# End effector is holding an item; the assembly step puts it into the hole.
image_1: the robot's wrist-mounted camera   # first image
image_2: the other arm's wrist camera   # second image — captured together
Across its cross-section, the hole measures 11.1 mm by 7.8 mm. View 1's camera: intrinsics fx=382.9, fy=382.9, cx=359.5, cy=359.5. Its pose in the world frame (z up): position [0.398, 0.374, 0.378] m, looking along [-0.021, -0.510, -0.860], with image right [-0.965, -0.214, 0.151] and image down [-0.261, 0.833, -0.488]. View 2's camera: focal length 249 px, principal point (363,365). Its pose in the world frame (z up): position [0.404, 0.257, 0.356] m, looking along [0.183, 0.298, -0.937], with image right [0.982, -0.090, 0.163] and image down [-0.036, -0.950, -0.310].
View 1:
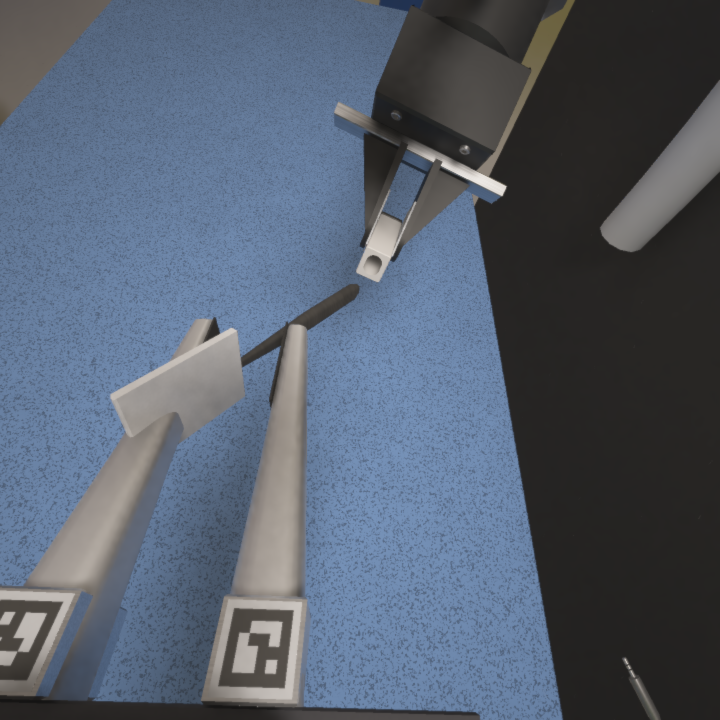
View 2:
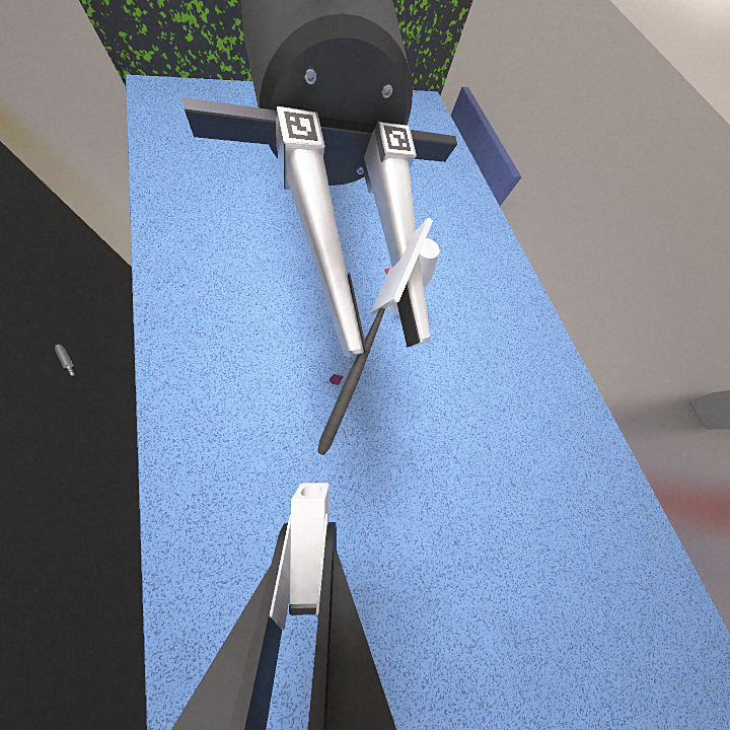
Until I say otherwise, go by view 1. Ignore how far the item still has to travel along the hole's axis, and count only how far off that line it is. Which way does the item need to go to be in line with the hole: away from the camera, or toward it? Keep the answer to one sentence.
It needs to go toward the camera.
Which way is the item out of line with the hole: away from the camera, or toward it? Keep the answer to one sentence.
It is out of line away from the camera.
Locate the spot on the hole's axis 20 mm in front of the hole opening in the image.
(363,288)
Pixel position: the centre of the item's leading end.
(356,288)
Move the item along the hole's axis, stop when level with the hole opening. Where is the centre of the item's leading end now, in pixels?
(362,274)
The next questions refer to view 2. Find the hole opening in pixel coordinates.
(311,490)
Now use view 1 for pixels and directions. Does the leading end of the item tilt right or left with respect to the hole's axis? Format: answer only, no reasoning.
right
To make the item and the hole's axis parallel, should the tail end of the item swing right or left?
right
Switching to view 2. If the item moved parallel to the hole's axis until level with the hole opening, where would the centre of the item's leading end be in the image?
(320,483)
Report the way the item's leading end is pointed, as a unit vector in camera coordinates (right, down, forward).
[-0.39, 0.91, -0.11]
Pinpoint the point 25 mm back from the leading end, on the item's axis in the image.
(343,399)
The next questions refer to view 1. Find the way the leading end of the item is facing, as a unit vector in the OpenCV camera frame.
[0.57, -0.49, 0.66]
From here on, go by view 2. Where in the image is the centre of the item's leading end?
(321,452)
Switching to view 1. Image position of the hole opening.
(372,265)
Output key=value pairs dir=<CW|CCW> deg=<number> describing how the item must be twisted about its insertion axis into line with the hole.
dir=CW deg=16
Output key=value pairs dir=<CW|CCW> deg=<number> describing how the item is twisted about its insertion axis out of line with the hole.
dir=CCW deg=16
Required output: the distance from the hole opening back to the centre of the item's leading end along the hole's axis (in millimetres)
13.0 mm
